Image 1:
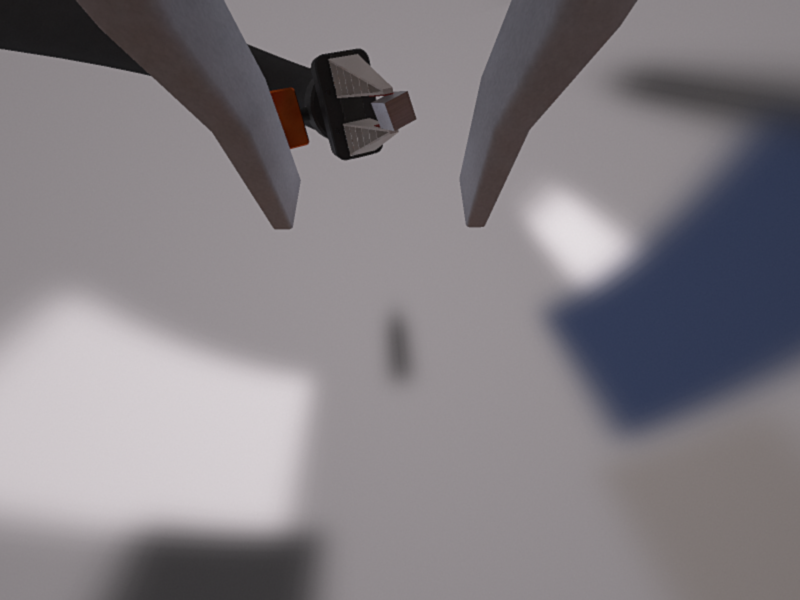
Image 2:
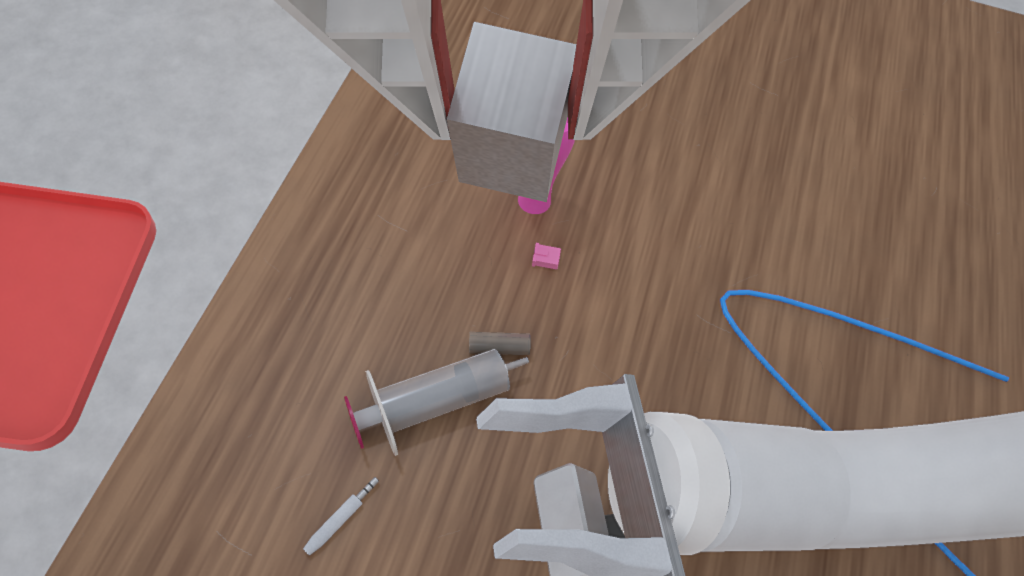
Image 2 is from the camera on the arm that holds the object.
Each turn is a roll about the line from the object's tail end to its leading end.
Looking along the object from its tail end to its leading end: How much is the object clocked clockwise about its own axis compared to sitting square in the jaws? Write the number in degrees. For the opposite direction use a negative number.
13.7

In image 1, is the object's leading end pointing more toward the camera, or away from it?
toward
